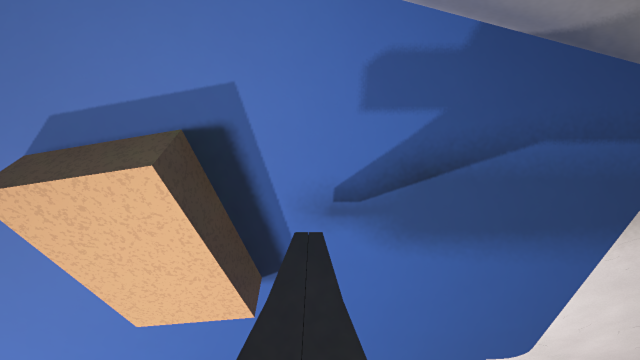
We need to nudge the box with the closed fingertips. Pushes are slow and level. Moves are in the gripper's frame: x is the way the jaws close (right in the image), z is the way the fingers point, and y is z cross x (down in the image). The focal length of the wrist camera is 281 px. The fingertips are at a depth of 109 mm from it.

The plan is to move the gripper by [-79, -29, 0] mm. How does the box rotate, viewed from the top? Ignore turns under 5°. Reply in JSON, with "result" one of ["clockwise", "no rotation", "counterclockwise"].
{"result": "counterclockwise"}

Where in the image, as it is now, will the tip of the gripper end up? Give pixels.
[64, 179]

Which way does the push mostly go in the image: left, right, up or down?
left

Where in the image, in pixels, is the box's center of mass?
[154, 247]

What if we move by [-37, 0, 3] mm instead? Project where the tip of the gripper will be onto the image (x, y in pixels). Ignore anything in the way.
[215, 231]

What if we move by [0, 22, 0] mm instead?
[310, 270]

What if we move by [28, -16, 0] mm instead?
[386, 207]
